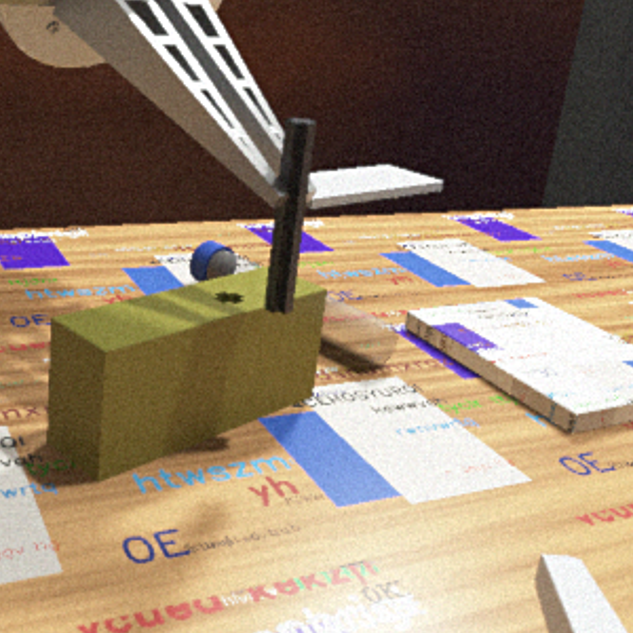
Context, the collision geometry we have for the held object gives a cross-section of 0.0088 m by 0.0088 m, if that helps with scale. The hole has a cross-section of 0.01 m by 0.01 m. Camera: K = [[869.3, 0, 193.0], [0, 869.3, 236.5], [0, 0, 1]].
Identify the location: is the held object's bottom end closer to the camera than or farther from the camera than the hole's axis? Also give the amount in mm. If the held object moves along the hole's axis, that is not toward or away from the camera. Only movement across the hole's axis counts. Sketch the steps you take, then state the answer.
Leading end at (278, 309), hole at (229, 297)
Gap along the axis ≈ 3.7 mm
Pushed straight in, it lands at (276, 320)
Its miss has a component of 16.8 px closer to the camera
Scale that way ≈ 1.15 px/mm
Offset = 16.8 / 1.15 = 14.6 mm
Answer: 14.6 mm closer
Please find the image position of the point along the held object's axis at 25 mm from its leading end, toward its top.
(287, 233)
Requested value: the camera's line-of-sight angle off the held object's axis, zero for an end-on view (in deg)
68
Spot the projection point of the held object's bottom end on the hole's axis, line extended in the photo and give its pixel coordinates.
(230, 287)
